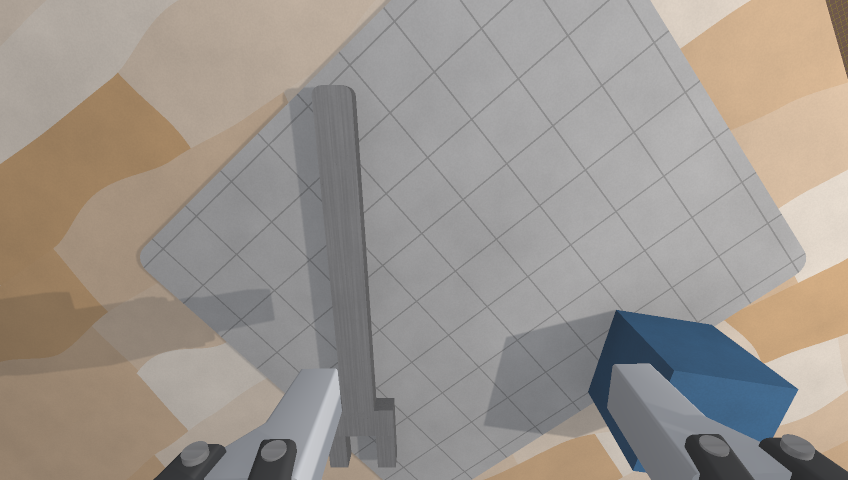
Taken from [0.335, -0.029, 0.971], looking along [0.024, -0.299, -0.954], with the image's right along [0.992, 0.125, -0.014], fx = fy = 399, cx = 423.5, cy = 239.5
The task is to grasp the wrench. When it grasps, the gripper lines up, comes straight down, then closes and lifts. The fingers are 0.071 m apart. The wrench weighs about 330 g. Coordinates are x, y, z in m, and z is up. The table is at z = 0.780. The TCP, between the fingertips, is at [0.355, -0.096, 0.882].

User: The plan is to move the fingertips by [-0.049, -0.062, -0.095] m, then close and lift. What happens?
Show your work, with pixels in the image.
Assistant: Open fingertips: [279, 359] and [411, 356]
Their height above the table: 0.007 m
Way in: clear.
The fingers overlap it by 0.003 m from their tips.
Width at the pads: 0.017 m
Once gripped, the pads press on it head-on.
Weight: about 330 g
Center of mass: [352, 318], 0.023 m horizontally from the middle of where it's gripped
The pads can hold that.
Answer: It's held firmly, and lifts cleanly.

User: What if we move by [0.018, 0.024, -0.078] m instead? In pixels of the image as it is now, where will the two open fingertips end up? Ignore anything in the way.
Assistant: [423, 230] and [587, 226]

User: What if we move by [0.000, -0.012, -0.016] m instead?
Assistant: [348, 389] and [577, 386]

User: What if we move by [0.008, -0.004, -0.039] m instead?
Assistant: [384, 331] and [582, 327]

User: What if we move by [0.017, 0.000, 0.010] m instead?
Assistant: [400, 425] and [696, 422]
